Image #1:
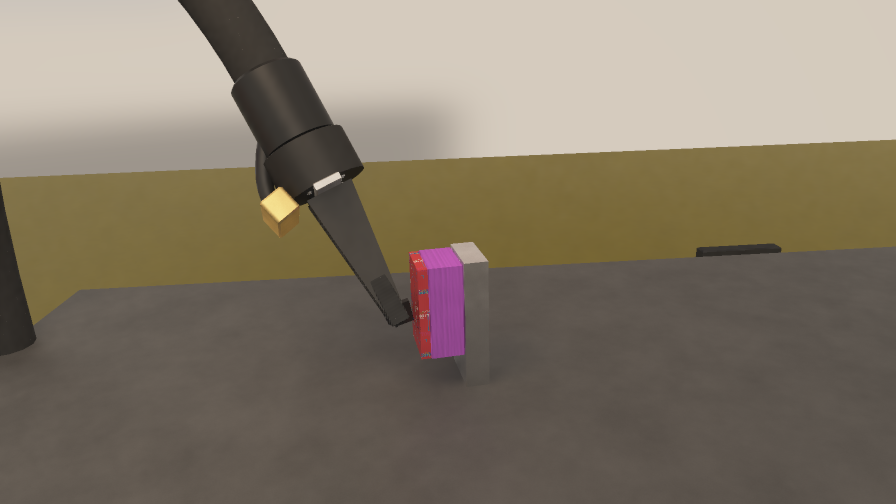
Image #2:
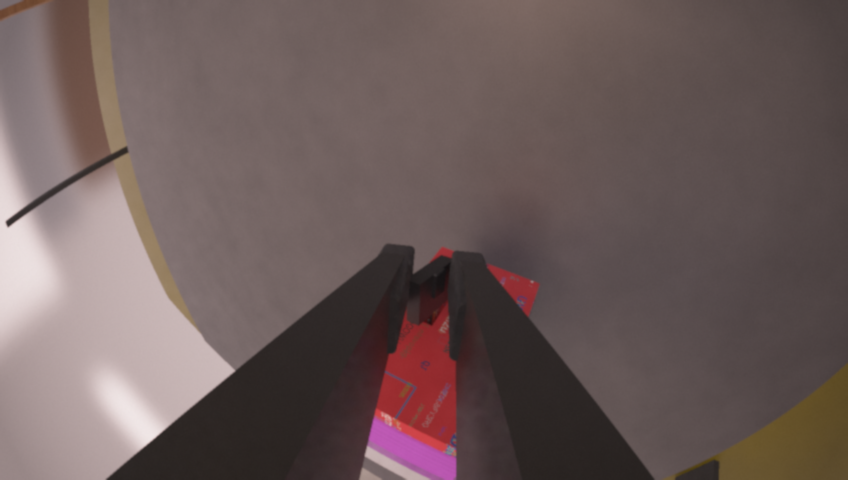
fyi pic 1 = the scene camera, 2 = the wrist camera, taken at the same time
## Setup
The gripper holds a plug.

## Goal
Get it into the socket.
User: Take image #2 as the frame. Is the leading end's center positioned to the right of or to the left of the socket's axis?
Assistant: left
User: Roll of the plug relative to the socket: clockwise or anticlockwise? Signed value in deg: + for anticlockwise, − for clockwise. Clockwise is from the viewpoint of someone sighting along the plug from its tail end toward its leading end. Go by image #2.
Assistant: -6
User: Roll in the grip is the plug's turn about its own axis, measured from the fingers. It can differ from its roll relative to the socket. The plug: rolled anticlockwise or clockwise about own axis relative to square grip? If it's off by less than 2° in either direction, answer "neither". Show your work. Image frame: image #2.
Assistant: Across its leading end, its midline runs from (423, 307) to (434, 312)
Square in the fingers, that would run from (421, 309) to (435, 310)
So it's rolled about 29° clockwise
Final answer: clockwise
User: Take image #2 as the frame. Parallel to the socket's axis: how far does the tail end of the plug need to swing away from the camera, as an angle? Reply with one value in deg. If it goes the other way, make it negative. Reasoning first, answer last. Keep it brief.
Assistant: Leading end at (428, 309)
10 mm back along its center line: (430, 286)
If it were straight, that would be at (431, 290)
The difference has a component of 4.7 px further from the camera
At about 2.08 px/mm, that's 4.7 / 2.08 = 2.3 mm
Its tail end leans asin(2.3 / 10) = 13° that way, so its leading end points nearer to the camera
Final answer: -13
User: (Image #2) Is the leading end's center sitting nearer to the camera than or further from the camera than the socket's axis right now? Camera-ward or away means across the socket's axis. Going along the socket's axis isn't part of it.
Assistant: nearer
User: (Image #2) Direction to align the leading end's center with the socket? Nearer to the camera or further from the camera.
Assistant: further
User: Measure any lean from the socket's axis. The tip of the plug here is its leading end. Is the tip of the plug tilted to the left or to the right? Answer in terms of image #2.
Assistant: The tip is tilted to the right.
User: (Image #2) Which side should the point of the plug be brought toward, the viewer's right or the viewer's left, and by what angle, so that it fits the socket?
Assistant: The viewer's left, 3°
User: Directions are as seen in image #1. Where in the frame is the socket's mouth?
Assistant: (417, 317)
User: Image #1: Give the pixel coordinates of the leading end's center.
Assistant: (410, 309)
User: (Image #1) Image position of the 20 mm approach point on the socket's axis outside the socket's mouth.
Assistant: (394, 319)
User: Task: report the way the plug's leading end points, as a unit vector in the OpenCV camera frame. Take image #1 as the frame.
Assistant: [0.92, -0.32, 0.24]
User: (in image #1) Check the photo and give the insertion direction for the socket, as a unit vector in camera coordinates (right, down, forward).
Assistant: [0.98, -0.10, 0.18]
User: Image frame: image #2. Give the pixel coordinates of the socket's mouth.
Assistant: (437, 304)
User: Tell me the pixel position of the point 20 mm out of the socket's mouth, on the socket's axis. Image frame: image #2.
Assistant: (443, 266)
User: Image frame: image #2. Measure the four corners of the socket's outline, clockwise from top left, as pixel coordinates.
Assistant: (442, 285), (455, 290), (432, 326), (418, 319)
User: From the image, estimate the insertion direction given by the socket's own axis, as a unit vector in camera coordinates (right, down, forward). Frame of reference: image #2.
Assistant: [-0.08, 0.79, 0.60]
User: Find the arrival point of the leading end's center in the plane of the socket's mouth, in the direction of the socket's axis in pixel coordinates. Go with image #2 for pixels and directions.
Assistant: (427, 319)
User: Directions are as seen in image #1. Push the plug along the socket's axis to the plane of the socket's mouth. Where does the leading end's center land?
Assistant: (416, 308)
